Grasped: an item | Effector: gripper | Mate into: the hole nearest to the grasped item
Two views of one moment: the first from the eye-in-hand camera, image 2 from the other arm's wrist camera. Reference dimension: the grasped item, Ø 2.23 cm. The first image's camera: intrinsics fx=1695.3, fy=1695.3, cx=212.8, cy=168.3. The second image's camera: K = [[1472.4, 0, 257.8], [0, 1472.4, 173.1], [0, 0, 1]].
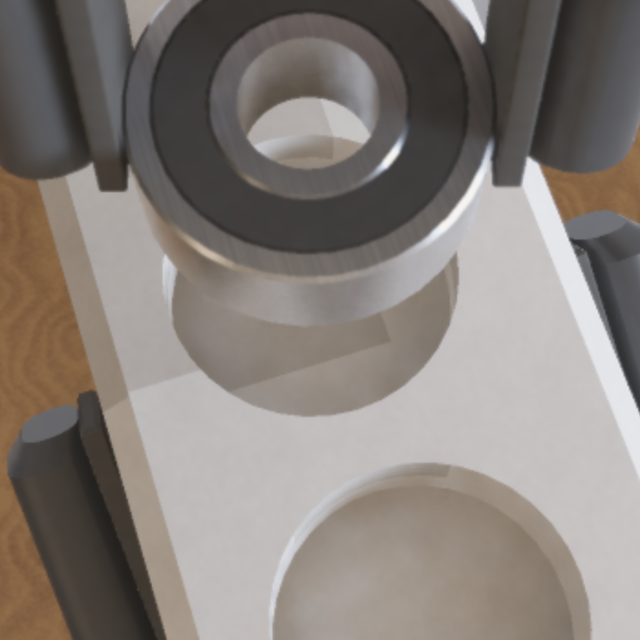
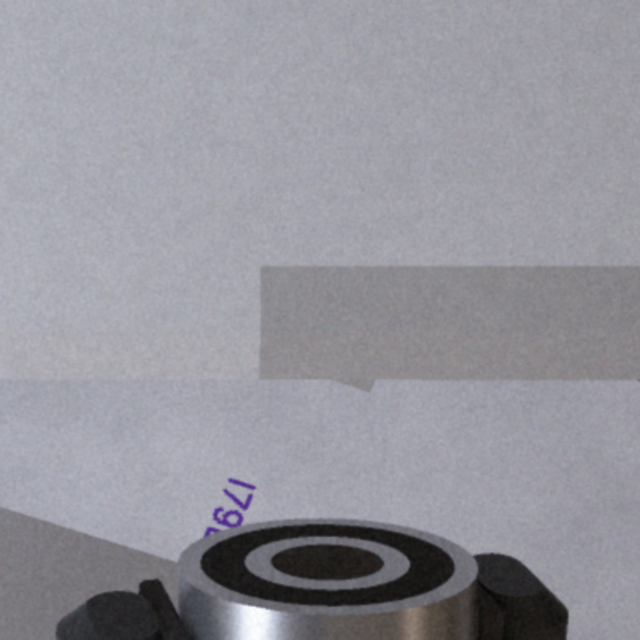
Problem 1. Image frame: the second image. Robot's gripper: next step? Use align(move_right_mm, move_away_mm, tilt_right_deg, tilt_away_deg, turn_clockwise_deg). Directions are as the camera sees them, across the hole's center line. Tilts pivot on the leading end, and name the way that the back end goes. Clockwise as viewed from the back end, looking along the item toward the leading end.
align(0.0, 0.0, 0, 0, 0)

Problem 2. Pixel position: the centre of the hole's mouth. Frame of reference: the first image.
[310, 271]

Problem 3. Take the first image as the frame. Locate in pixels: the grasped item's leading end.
[308, 158]

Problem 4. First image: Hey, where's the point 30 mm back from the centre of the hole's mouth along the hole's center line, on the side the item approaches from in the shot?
[308, 118]

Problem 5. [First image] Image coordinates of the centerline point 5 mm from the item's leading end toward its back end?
[308, 128]

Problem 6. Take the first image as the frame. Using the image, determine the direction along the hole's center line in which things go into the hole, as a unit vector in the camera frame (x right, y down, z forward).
[0.06, 0.36, 0.93]

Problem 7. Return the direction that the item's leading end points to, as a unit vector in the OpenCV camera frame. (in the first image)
[0.06, 0.36, 0.93]

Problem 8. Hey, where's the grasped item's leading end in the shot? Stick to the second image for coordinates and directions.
[327, 561]

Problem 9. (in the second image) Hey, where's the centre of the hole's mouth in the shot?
[328, 248]

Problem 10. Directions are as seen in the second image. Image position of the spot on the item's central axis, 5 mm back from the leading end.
[326, 627]

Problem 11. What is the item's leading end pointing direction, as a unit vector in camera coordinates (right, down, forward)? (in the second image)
[0.00, -1.00, -0.06]

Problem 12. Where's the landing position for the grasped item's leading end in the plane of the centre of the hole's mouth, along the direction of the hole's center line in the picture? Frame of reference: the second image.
[328, 248]

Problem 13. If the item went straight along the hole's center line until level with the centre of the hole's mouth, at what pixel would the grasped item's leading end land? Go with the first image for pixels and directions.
[310, 271]
